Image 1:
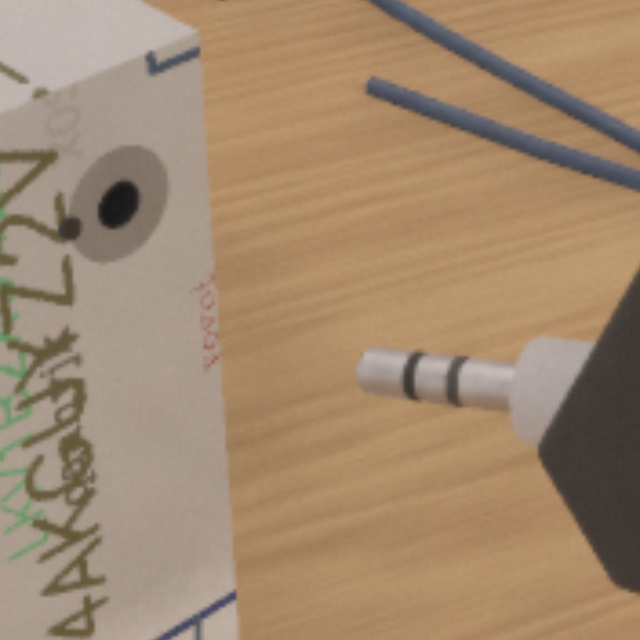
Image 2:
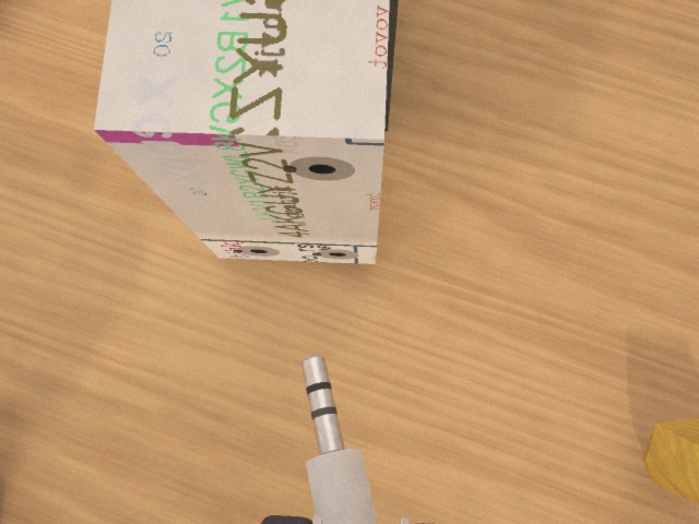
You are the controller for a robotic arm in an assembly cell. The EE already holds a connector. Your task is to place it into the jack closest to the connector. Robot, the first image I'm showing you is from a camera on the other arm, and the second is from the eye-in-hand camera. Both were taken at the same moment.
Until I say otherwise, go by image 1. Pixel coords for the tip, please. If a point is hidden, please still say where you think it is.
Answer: (365, 369)

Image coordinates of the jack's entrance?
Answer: (118, 204)

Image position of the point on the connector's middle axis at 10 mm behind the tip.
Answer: (486, 384)

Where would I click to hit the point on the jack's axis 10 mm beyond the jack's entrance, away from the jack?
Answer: (201, 255)

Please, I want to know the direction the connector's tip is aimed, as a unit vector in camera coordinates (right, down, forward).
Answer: [-0.87, -0.13, 0.48]

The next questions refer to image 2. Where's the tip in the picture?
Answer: (312, 358)

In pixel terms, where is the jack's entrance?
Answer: (322, 169)

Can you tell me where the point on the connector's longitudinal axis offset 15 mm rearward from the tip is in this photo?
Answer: (334, 464)

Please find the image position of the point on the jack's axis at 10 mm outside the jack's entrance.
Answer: (318, 233)

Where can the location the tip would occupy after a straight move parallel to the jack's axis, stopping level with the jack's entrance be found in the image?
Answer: (323, 172)

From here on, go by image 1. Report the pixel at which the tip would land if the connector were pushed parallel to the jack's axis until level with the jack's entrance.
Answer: (120, 218)

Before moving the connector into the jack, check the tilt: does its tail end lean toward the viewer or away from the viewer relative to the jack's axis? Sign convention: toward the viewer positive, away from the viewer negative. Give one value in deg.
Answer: -1.6

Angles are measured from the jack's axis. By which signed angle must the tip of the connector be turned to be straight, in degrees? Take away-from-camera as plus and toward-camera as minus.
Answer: +1.6°

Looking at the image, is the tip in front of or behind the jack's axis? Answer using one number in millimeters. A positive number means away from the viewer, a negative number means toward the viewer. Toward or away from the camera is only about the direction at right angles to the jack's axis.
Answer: 1

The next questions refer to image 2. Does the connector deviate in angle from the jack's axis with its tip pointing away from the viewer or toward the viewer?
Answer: Away
